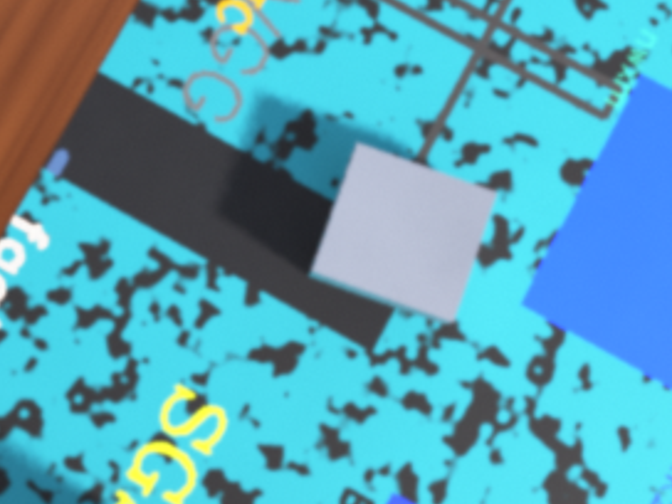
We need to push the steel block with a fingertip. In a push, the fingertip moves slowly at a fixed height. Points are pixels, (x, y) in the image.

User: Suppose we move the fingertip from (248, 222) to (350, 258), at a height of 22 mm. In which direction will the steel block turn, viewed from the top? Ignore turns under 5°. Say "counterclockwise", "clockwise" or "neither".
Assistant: counterclockwise
